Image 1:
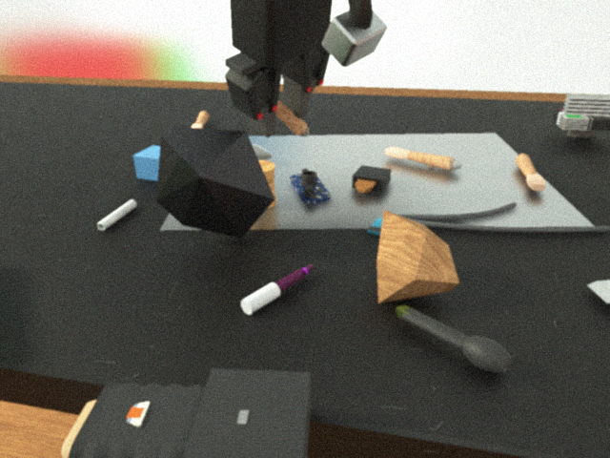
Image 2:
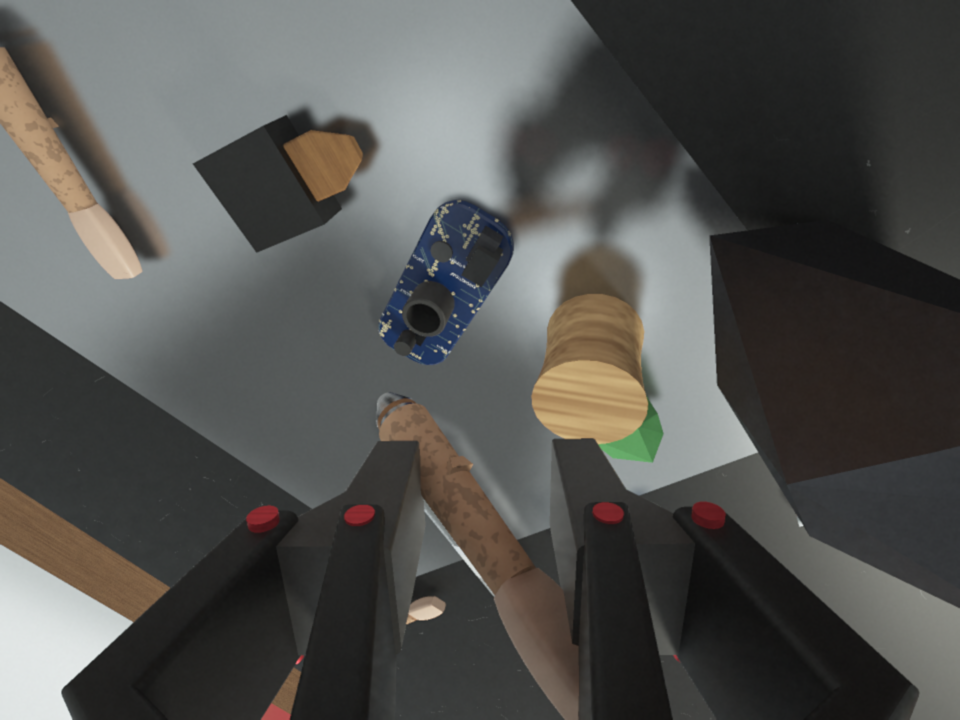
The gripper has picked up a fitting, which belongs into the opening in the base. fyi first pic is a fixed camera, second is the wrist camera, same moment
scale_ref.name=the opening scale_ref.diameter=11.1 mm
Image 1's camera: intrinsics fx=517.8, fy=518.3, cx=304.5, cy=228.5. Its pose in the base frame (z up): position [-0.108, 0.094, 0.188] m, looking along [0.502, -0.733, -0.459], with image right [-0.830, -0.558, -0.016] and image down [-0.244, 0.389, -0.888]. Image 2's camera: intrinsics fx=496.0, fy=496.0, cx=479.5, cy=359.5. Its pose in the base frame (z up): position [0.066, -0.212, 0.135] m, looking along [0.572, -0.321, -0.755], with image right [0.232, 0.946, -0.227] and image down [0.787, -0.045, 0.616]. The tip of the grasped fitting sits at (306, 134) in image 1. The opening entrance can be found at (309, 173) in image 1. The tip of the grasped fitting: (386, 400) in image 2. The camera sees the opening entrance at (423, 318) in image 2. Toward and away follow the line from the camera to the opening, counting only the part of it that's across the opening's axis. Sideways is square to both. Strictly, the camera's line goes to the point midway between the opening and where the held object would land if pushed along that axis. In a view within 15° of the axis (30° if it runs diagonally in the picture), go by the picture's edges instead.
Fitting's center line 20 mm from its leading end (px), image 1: (293, 122)
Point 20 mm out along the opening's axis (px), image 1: (308, 152)
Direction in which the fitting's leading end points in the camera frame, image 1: [0.57, 0.39, 0.72]
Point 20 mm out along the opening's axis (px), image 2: (401, 358)
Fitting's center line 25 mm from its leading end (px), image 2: (435, 468)
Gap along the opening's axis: 3.74 cm
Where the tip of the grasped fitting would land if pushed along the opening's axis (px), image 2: (431, 318)
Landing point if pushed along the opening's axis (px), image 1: (307, 174)

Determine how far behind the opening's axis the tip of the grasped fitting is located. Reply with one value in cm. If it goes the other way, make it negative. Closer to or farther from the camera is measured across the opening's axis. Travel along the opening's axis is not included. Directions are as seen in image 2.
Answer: -0.16

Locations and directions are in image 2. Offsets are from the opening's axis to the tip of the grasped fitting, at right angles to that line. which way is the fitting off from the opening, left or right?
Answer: right

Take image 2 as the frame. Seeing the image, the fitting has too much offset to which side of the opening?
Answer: The right
